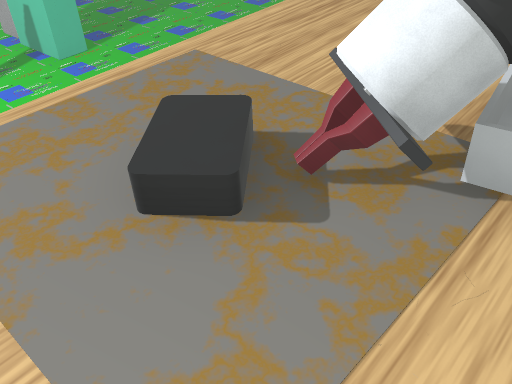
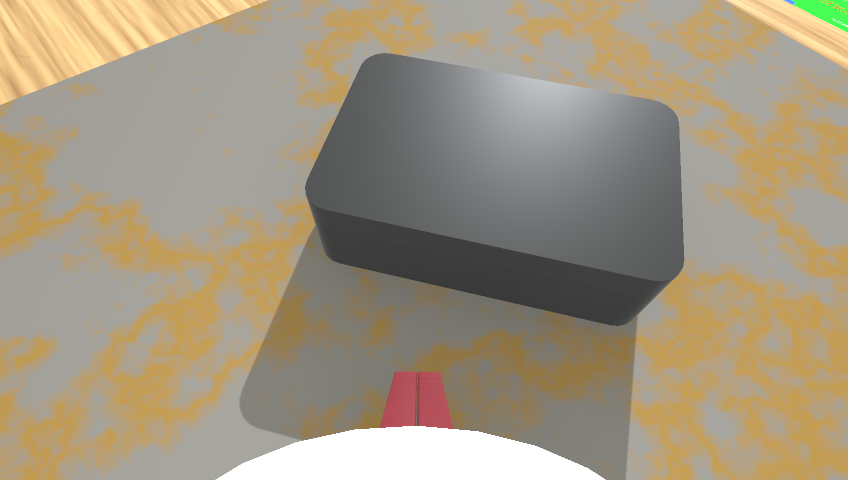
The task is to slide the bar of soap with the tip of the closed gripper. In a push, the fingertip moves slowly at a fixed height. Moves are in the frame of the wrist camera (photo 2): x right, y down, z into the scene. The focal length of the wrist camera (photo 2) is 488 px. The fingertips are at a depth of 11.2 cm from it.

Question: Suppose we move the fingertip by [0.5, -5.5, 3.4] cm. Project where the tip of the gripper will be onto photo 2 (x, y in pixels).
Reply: [436, 174]

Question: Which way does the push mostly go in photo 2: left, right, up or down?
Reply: up

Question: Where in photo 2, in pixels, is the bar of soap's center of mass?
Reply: [494, 181]

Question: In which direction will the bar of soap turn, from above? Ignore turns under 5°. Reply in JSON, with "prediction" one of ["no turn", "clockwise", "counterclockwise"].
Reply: {"prediction": "clockwise"}
